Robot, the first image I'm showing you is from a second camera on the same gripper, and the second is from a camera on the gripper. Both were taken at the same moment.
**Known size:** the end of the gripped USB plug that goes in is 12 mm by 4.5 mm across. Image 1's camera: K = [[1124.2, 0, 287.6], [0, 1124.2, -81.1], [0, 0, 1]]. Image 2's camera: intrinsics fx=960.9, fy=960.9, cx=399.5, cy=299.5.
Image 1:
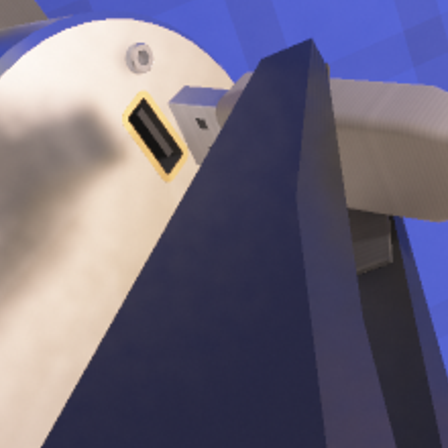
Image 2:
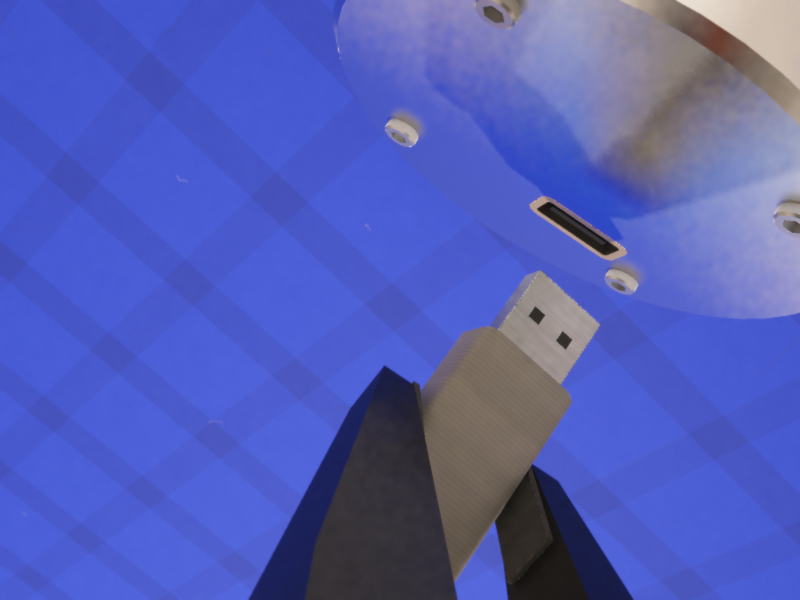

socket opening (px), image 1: [155, 136]
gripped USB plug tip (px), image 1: [189, 125]
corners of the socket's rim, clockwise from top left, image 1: [143, 96], [183, 153], [168, 176], [126, 118]
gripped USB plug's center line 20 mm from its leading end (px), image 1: [291, 137]
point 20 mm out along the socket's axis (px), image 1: [248, 129]
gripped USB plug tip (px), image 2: [563, 299]
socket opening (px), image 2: [577, 229]
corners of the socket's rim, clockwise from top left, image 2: [535, 208], [549, 200], [620, 249], [604, 256]
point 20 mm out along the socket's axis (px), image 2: [512, 344]
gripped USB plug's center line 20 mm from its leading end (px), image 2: [487, 410]
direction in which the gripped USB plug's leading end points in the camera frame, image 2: [0.57, -0.75, 0.34]
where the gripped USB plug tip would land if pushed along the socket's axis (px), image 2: [597, 238]
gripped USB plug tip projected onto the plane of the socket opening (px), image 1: [141, 129]
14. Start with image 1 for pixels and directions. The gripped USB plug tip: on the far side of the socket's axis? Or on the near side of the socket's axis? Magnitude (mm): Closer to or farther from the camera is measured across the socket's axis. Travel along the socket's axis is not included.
2.9 mm to the near side
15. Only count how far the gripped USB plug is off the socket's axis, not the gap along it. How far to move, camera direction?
2.9 mm away from the camera.
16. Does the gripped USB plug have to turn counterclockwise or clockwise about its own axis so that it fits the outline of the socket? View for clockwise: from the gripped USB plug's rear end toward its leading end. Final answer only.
counterclockwise
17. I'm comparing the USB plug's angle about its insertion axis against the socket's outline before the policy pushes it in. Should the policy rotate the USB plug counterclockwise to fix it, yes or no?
Yes.
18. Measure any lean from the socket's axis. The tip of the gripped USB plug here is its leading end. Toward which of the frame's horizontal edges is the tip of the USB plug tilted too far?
Toward the top edge
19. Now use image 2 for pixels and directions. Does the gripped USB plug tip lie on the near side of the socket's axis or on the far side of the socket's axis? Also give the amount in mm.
0.6 mm to the near side
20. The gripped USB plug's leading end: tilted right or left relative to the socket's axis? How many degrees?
5 degrees right
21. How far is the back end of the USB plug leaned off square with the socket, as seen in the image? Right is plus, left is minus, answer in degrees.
-5°
